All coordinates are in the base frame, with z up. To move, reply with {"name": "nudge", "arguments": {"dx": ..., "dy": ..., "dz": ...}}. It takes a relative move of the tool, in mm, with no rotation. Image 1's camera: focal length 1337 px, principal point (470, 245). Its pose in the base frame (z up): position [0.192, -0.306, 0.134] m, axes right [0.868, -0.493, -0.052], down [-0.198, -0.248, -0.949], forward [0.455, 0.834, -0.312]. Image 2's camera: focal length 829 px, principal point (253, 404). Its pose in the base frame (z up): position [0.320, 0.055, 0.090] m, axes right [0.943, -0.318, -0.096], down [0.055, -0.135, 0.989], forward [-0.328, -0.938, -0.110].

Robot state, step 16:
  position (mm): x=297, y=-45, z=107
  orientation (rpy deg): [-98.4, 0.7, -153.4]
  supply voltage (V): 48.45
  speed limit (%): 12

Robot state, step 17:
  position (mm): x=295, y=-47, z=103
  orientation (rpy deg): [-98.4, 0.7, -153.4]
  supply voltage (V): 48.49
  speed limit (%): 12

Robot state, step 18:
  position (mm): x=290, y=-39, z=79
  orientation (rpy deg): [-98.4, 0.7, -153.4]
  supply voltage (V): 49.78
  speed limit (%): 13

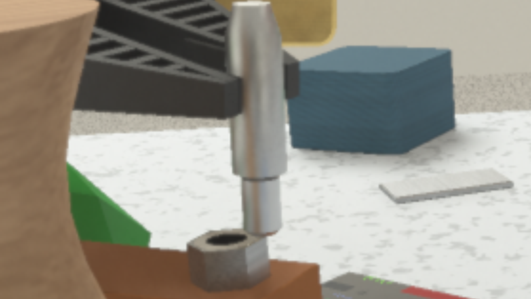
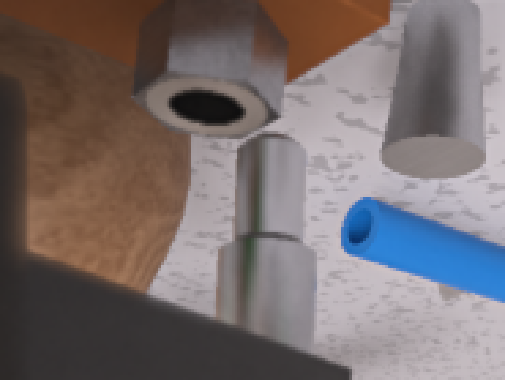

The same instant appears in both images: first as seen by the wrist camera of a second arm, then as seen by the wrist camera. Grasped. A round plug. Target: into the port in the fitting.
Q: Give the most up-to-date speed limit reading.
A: 13%

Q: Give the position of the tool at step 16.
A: x=297, y=-45, z=107

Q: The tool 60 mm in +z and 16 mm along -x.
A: {"name": "nudge", "arguments": {"dx": -16, "dy": 0, "dz": 60}}
